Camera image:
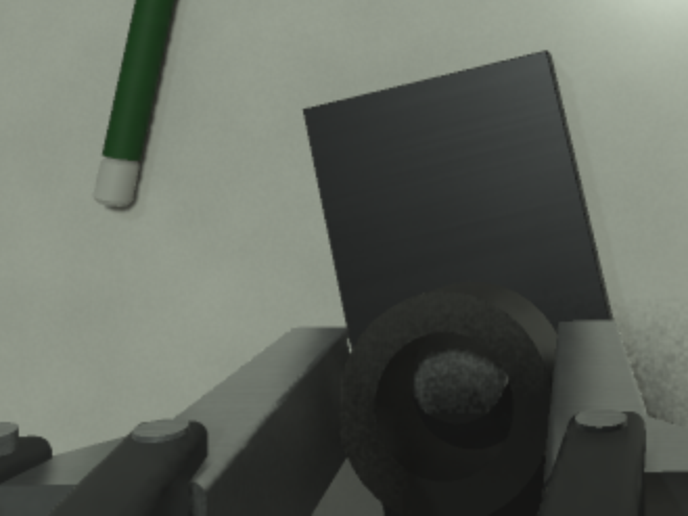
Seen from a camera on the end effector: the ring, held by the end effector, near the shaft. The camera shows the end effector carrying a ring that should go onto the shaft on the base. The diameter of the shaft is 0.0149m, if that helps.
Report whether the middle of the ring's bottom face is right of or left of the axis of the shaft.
Right

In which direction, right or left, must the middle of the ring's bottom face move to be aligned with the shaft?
Left

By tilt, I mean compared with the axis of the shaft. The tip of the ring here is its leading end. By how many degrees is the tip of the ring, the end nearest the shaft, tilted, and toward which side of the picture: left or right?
4° to the right

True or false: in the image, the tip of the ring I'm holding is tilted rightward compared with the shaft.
True

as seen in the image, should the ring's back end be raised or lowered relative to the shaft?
it should be lowered.

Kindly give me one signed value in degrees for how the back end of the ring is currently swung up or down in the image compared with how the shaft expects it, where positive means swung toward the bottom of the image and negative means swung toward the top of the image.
-4°

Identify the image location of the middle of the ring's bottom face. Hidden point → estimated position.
(472, 382)

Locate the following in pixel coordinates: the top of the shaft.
(456, 371)

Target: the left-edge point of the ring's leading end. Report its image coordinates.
(377, 379)

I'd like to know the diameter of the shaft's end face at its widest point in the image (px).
103 px

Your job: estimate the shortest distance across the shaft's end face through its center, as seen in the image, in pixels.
98 px

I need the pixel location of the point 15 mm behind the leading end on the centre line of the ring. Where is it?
(446, 403)

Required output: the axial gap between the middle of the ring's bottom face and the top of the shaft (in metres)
0.006 m

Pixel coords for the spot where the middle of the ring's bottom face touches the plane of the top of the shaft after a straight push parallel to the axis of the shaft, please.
(478, 372)

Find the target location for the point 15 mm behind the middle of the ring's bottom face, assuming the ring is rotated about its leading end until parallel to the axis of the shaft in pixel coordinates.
(453, 412)
